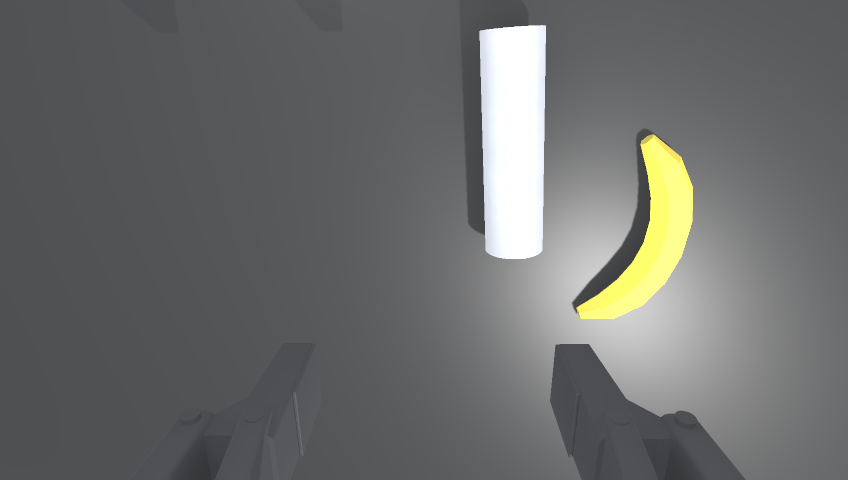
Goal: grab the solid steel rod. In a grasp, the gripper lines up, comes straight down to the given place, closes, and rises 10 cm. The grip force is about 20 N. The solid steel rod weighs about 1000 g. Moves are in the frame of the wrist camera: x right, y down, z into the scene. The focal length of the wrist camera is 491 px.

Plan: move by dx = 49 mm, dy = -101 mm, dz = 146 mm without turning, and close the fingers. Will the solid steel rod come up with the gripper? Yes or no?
Yes

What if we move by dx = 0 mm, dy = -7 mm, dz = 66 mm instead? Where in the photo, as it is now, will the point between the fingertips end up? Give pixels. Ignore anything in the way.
[431, 317]

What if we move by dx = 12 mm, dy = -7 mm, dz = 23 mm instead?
[468, 335]

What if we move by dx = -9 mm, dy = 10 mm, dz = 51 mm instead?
[411, 363]
